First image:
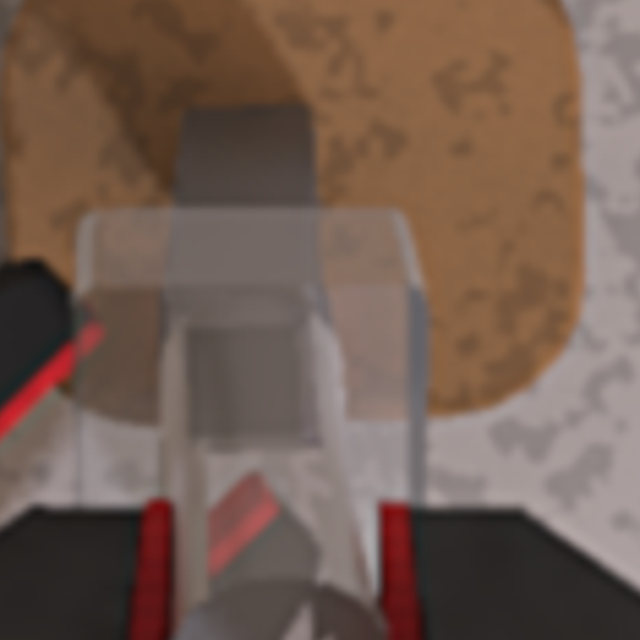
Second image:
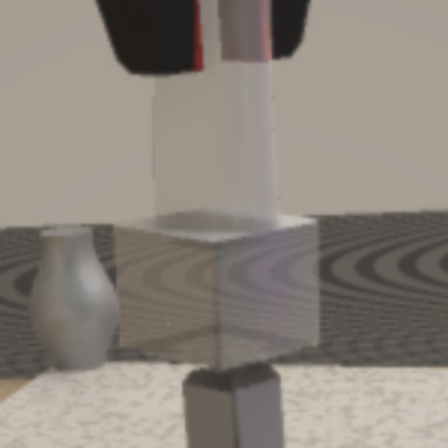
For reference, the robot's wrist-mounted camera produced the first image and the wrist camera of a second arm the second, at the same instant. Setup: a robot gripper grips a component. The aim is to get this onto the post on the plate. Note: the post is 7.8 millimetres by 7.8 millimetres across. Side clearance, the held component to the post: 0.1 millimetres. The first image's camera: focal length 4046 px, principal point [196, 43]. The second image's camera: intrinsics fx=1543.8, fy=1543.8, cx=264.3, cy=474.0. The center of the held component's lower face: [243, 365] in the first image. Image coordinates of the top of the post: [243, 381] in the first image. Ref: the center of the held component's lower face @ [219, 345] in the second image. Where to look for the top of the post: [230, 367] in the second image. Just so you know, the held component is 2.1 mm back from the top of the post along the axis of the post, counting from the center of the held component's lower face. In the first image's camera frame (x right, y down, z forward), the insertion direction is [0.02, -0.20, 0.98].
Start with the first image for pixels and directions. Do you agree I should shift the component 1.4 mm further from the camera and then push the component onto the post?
No. Swing the component's tail end 2° to the left, pivoting on its leading end. Twist it 2° anticlockwise, as seen from its tail end. Then make that move, and guide it straight on.
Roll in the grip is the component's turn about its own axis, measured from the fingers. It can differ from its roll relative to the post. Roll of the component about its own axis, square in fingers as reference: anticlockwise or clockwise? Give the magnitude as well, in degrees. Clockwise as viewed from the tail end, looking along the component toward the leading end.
0°
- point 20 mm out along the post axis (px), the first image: [240, 513]
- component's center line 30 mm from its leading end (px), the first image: [264, 592]
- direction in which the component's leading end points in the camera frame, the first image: [-0.02, -0.22, 0.97]
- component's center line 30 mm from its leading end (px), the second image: [211, 50]
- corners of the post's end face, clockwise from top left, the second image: [189, 370], [229, 356], [271, 364], [232, 378]
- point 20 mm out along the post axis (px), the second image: [217, 175]
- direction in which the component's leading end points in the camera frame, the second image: [0.02, 0.94, 0.33]
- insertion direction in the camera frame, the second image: [0.06, 0.94, 0.34]
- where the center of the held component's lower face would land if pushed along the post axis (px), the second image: [221, 365]
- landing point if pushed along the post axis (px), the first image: [243, 352]
